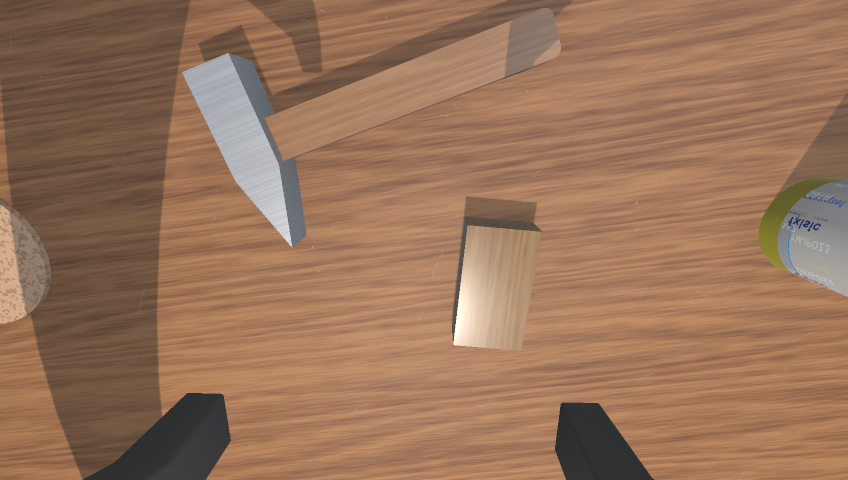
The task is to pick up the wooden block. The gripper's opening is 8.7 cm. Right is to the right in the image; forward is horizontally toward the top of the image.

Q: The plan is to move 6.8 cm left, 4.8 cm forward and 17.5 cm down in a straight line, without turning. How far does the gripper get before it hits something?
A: About 15.7 cm
